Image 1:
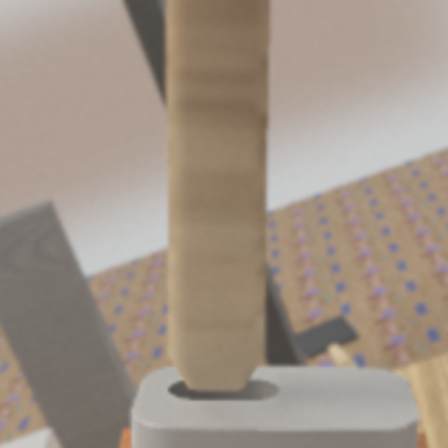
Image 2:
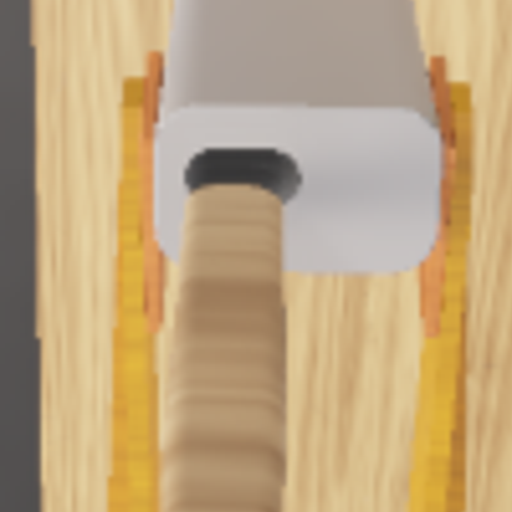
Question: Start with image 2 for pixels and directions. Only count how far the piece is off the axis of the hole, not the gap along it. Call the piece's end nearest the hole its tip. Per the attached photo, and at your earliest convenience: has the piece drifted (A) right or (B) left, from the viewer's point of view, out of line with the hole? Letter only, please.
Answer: B

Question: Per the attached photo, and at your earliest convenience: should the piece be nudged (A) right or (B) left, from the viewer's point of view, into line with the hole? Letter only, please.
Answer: A

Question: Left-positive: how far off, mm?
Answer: 0.9 mm

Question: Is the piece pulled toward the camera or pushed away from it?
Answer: pushed

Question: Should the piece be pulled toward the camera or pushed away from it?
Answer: pulled

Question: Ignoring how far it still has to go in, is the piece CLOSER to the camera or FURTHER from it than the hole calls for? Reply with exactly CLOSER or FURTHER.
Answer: FURTHER
